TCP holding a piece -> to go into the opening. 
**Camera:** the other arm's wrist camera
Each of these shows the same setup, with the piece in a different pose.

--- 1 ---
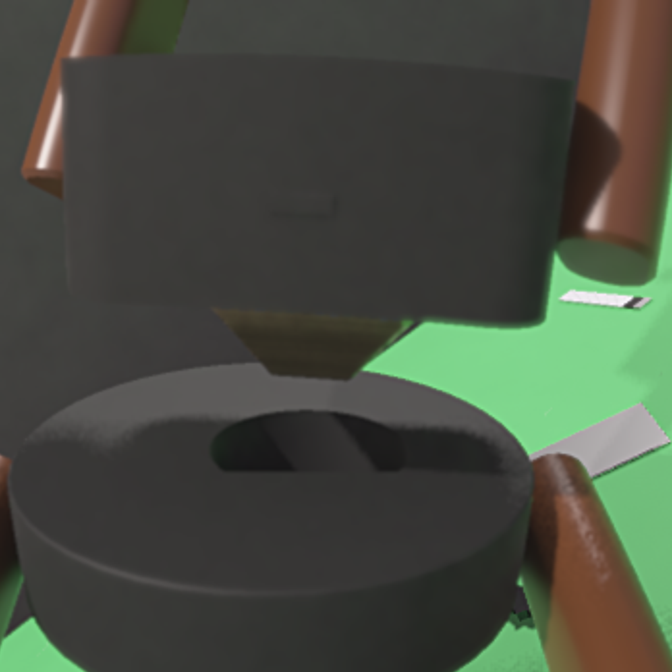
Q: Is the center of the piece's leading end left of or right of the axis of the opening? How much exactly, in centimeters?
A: right, 0.01 cm
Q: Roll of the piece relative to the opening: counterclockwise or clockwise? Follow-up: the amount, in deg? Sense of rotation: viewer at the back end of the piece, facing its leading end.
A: clockwise, 6 deg
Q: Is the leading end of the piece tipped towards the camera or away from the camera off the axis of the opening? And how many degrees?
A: away, 1 deg
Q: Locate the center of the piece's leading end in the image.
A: (311, 369)
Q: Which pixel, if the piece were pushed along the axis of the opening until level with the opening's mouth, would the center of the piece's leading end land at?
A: (310, 447)
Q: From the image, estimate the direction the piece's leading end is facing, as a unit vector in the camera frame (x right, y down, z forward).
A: [-0.03, 0.87, 0.50]

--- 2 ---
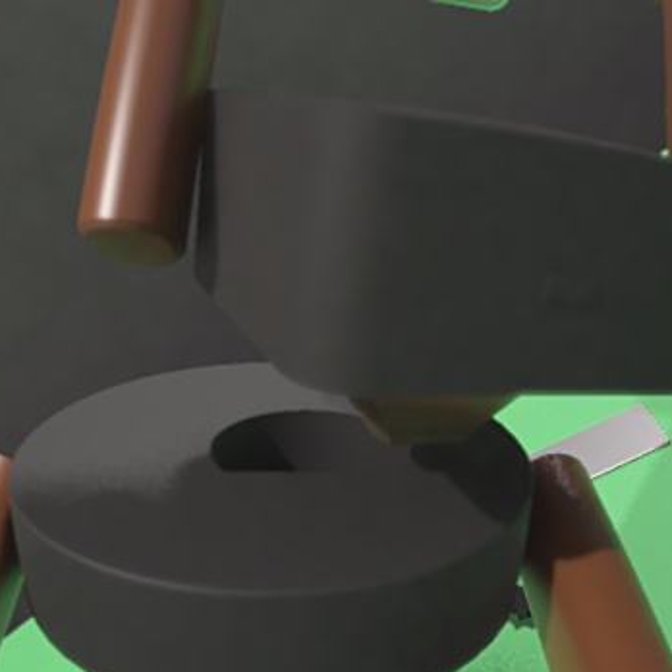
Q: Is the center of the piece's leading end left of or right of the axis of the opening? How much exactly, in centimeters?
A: right, 1.30 cm
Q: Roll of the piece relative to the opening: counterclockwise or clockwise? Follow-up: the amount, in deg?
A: counterclockwise, 18 deg
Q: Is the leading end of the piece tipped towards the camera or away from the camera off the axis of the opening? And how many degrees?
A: towards, 1 deg
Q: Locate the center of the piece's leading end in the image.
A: (414, 432)
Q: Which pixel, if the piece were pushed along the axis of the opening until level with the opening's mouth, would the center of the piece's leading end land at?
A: (412, 467)
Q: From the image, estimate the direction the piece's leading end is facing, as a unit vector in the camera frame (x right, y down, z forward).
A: [-0.09, 0.87, 0.48]

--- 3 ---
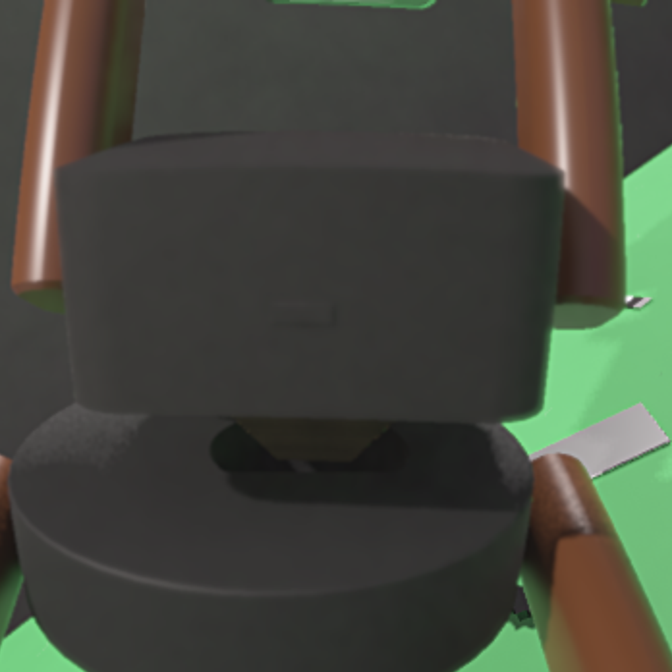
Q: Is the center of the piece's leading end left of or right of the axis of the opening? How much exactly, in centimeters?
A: right, 0.07 cm
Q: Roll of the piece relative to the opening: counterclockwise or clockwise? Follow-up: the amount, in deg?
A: clockwise, 5 deg
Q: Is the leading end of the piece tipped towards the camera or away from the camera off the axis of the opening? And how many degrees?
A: 0 deg
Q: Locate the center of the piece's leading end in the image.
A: (315, 449)
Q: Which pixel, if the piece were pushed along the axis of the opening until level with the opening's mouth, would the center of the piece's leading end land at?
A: (315, 454)
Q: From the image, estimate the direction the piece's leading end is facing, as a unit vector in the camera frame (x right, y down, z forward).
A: [0.01, 0.87, 0.49]

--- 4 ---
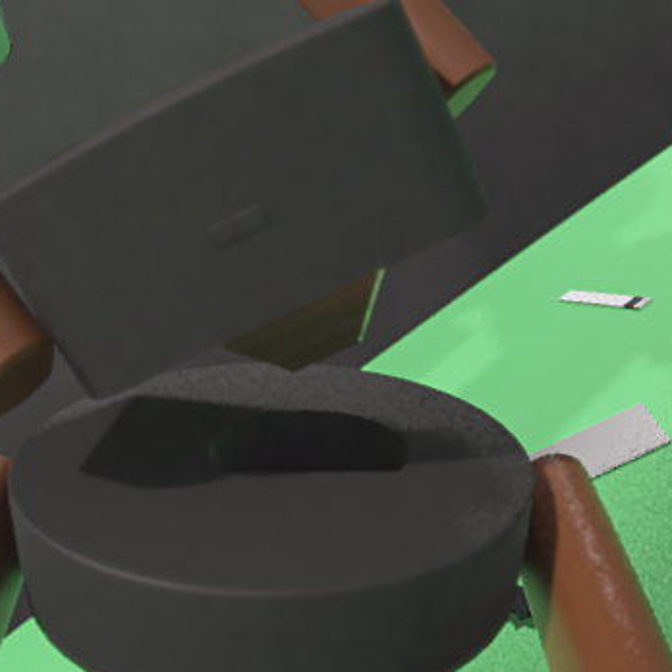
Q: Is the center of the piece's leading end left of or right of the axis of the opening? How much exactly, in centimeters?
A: right, 0.17 cm
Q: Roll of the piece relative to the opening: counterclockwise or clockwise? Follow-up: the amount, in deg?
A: counterclockwise, 2 deg
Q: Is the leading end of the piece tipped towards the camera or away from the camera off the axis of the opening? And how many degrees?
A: away, 5 deg
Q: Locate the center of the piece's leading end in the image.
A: (324, 349)
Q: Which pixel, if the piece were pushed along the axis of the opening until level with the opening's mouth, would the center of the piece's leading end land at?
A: (322, 426)
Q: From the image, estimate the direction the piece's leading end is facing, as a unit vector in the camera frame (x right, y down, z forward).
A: [0.44, 0.76, 0.49]

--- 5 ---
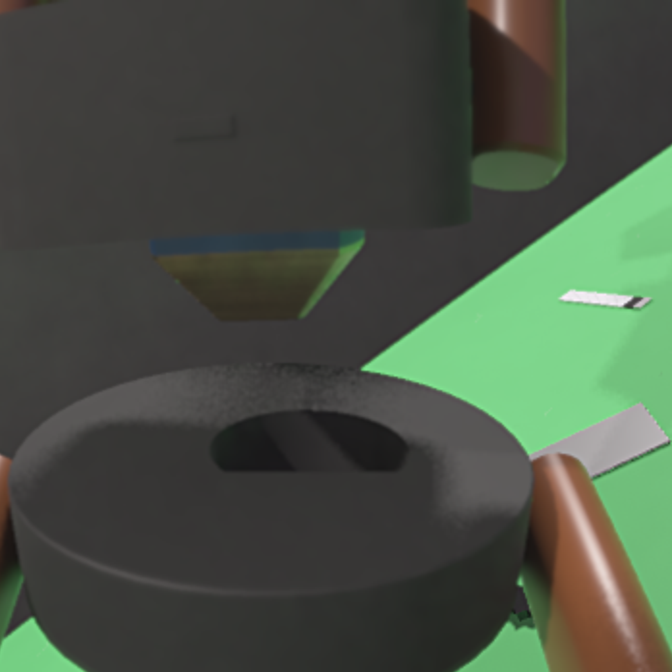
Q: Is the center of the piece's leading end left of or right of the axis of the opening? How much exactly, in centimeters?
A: left, 0.59 cm
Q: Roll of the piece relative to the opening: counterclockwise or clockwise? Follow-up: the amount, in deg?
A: clockwise, 8 deg
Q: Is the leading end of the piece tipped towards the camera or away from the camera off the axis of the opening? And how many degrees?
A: 0 deg
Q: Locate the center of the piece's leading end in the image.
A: (262, 313)
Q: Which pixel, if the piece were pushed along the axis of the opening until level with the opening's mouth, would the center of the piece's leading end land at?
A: (263, 442)
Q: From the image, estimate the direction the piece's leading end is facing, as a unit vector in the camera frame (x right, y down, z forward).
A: [0.06, 0.88, 0.48]

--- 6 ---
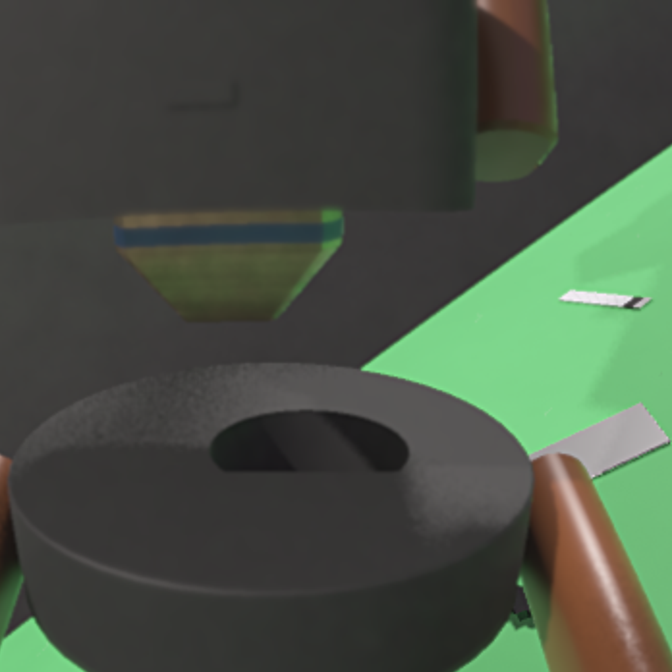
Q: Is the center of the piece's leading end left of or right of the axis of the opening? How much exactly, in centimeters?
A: left, 0.95 cm
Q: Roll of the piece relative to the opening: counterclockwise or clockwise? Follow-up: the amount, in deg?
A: clockwise, 1 deg
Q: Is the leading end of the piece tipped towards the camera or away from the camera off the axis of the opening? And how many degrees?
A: towards, 3 deg
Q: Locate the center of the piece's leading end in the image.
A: (231, 315)
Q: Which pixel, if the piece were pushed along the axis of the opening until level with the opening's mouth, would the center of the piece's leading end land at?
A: (234, 463)
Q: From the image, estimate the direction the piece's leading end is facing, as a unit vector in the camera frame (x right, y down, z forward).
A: [0.02, 0.90, 0.43]

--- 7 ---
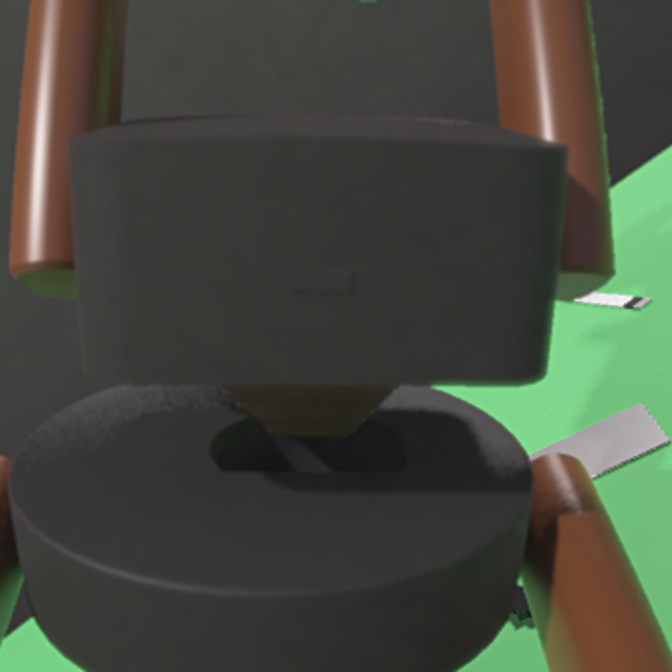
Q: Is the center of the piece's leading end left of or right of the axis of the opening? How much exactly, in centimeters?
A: 0.00 cm
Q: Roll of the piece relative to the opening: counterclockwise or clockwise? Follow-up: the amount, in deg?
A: 0 deg
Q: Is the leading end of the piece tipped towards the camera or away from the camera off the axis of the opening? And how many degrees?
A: 0 deg
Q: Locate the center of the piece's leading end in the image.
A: (309, 426)
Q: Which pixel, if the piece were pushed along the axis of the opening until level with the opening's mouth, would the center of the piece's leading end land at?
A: (309, 446)
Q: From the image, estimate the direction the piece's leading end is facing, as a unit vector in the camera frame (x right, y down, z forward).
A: [0.00, 0.88, 0.48]

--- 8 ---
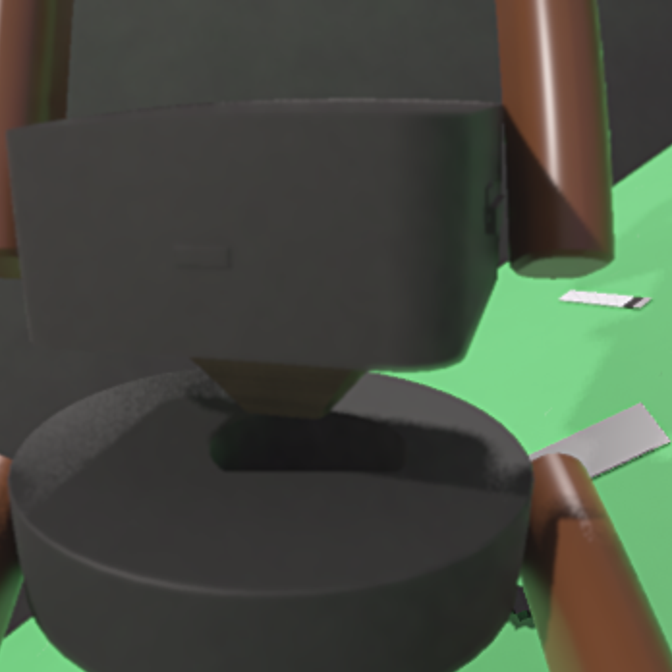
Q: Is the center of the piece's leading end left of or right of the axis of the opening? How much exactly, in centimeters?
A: left, 0.27 cm
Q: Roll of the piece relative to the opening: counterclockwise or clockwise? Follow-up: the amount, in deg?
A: clockwise, 19 deg
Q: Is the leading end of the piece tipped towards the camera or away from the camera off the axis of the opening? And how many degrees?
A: 0 deg
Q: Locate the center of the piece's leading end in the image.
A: (289, 406)
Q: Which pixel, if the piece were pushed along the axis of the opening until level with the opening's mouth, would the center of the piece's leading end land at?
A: (288, 442)
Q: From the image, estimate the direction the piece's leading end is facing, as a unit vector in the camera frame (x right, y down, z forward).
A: [0.03, 0.88, 0.48]
